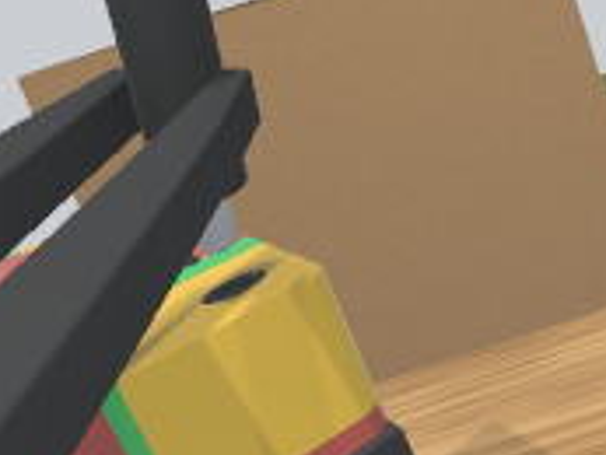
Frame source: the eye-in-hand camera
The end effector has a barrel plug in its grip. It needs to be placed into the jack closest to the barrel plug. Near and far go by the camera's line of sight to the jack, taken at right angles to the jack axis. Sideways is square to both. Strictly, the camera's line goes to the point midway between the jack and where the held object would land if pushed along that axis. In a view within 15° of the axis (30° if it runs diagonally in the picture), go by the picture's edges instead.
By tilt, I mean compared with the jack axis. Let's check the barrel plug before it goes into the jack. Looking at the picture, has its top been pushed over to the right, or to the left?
Right
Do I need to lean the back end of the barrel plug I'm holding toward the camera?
No.
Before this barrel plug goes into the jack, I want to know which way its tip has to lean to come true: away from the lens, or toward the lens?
Toward the lens
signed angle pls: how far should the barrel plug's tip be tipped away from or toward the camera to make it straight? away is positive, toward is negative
-19°
